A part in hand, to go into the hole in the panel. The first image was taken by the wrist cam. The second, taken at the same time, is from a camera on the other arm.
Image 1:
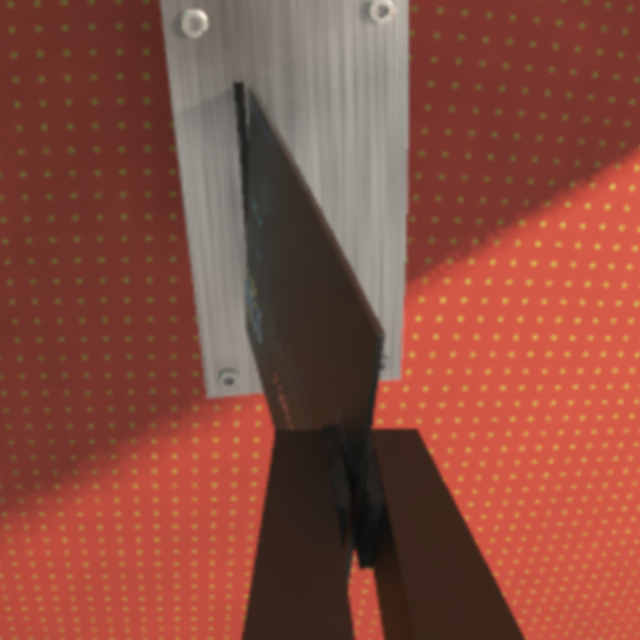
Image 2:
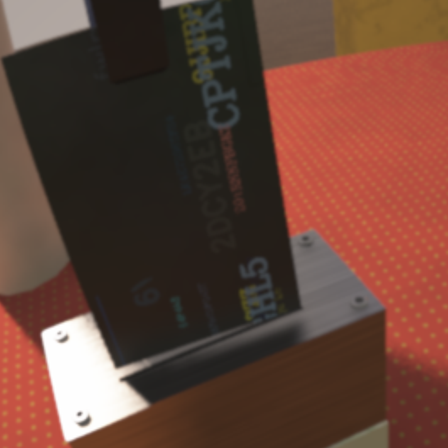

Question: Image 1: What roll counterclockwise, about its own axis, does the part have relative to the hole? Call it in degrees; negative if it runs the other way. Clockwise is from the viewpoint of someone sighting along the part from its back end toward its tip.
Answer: -5
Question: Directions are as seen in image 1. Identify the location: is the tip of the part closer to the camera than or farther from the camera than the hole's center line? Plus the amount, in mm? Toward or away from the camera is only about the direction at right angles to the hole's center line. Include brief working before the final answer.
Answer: Image 1: tip at [249, 212], hole at [248, 209]
Image 2: tip at [208, 337], hole at [211, 342]
Let g be the gap along the axis, d the offset away from image 1's camera, and s the offset to the right in image 1
s ≈ 0.0 mm
In image 1 it looks 0.6 mm out along the axis: 0.44 g + 0.9 d = 0.6
In image 2 it looks 1.7 mm out along the axis: 0.73 g + 0.16 d + 0.66 s = 1.7
Solving: g = 2.4 mm, d = -0.5 mm
=> closer, 0.5 mm
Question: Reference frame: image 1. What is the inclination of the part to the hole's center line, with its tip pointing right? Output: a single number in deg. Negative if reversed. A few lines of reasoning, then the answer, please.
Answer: Tip at [249, 212]
50 mm back along its center line: [299, 352]
If it were straight, that would be at [273, 356]
The difference has a component of 26.0 px right
At about 6.46 px/mm, that's 26.0 / 6.46 = 4.0 mm
Its back end leans asin(4.0 / 50) = 5° that way, so its tip points left
=> -5
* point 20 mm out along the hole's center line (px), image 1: [256, 257]
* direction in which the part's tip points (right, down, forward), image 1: [-0.13, -0.60, 0.79]
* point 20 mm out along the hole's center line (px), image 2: [196, 286]
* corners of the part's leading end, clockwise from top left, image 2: [119, 367], [296, 307], [297, 308], [120, 369]
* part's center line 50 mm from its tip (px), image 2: [162, 170]
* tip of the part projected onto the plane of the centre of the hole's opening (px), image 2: [210, 343]
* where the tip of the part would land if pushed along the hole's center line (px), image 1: [248, 207]
